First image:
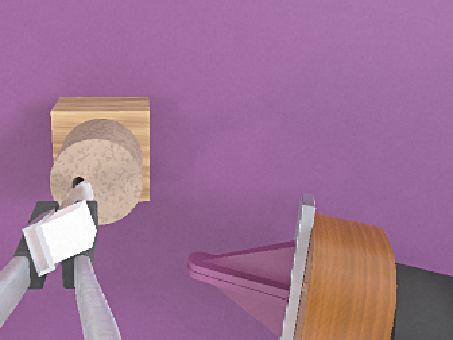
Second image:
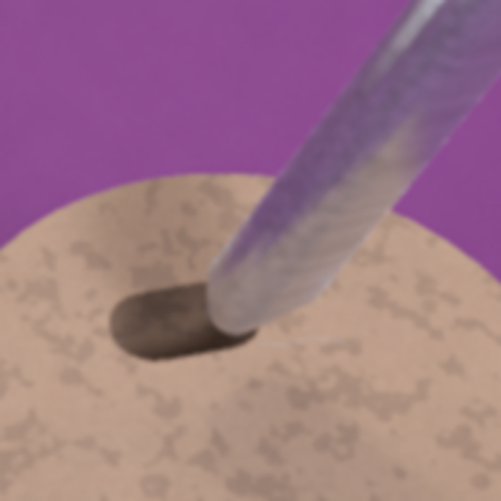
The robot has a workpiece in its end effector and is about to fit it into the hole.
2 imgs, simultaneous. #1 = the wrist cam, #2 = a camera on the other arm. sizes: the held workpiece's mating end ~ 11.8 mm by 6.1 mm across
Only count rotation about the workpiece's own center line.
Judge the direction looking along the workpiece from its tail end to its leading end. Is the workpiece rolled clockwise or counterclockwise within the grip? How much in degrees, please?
Counterclockwise, 22°
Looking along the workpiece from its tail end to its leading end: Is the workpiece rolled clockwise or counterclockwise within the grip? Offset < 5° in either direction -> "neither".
Counterclockwise
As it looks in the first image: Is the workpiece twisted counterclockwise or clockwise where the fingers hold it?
Counterclockwise
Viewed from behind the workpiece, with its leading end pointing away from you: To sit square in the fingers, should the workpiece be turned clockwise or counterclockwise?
Clockwise
